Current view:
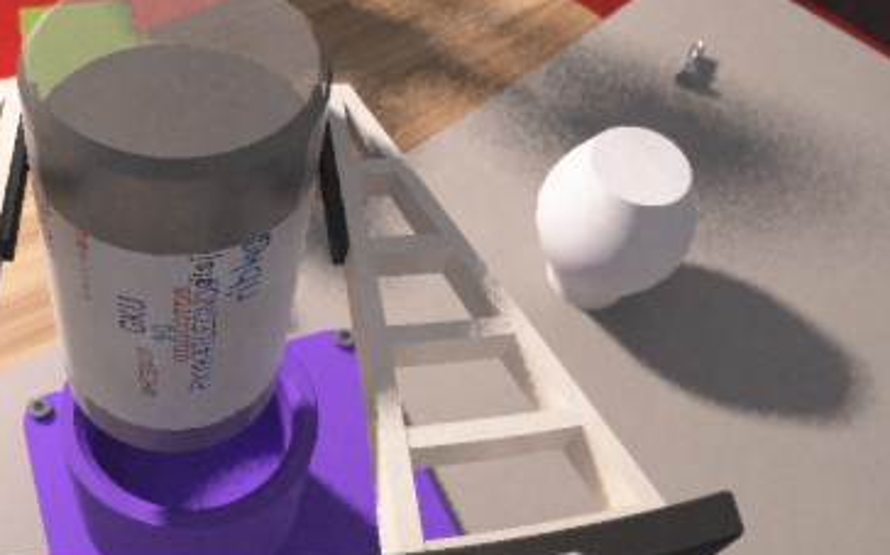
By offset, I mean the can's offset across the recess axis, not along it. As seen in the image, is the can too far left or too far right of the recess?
Too far left
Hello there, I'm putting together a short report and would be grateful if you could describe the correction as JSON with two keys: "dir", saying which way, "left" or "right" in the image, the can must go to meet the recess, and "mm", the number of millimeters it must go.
{"dir": "right", "mm": 3.3}
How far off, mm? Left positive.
3.3 mm
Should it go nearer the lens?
Yes
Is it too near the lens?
No
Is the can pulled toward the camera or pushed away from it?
pushed
